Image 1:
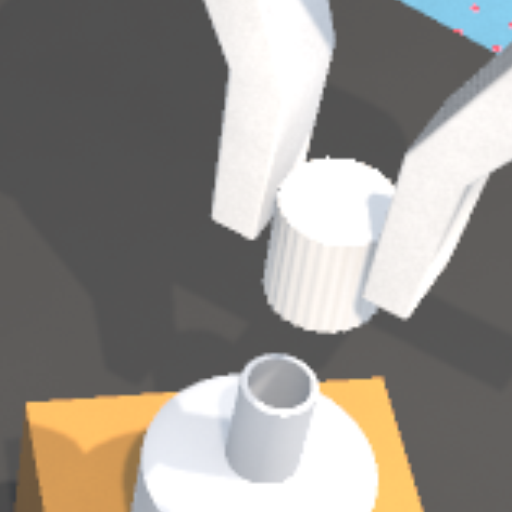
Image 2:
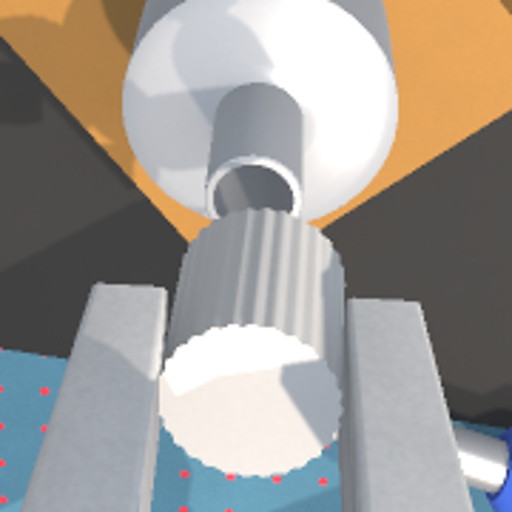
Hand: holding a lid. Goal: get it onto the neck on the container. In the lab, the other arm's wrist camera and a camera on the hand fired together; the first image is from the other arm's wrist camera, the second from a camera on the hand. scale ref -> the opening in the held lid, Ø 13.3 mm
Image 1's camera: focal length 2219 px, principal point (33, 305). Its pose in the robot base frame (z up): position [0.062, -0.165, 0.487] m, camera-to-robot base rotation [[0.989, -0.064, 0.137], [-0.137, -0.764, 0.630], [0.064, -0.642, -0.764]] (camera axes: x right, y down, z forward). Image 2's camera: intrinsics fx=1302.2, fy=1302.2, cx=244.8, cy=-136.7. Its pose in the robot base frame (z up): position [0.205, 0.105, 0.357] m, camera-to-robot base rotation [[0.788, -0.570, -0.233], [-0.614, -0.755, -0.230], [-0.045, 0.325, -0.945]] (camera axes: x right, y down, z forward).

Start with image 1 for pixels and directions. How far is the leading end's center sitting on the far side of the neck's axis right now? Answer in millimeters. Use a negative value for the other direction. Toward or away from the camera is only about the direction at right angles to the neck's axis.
3.1

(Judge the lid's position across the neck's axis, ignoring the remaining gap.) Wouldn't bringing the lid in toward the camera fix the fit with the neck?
Yes
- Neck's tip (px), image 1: (279, 383)
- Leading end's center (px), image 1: (322, 288)
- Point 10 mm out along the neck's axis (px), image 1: (289, 342)
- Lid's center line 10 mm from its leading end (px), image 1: (331, 242)
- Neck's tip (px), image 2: (253, 199)
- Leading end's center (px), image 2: (262, 278)
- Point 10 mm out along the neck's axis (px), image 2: (249, 249)
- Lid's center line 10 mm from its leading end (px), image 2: (255, 340)
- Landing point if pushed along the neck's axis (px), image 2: (268, 174)
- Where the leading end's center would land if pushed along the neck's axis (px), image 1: (300, 372)
